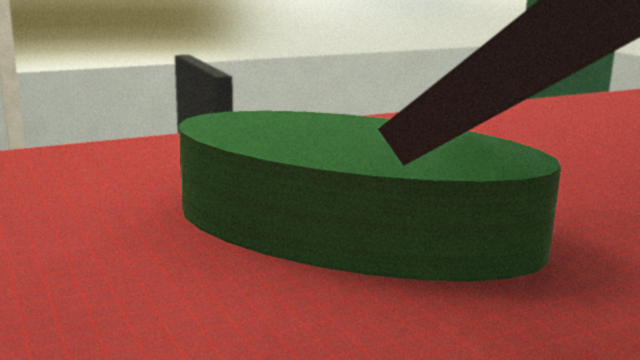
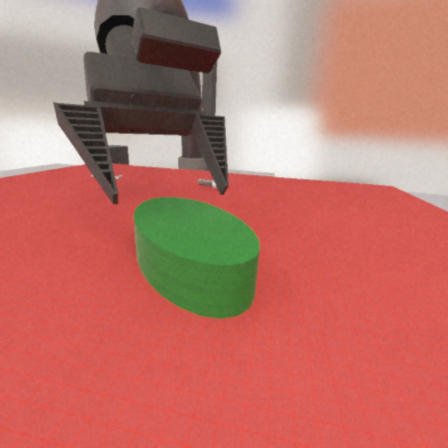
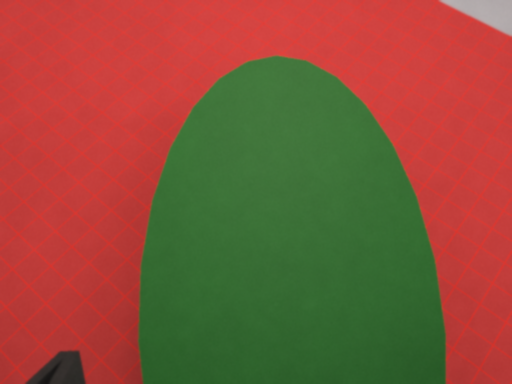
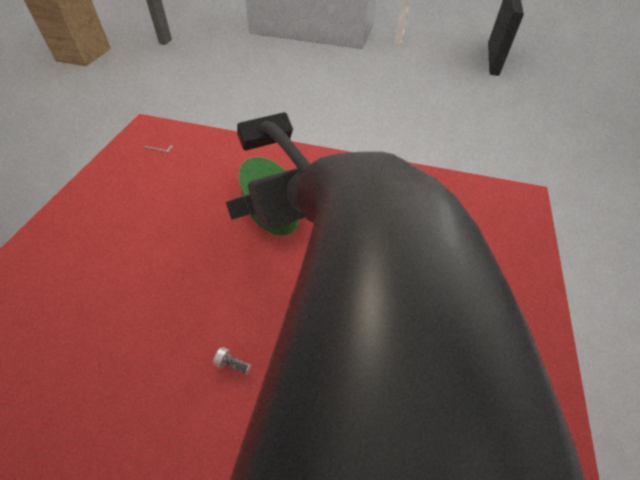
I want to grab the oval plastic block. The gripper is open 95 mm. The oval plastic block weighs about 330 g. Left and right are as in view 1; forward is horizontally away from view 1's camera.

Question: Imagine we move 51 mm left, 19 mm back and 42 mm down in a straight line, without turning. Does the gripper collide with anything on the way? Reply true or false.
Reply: true
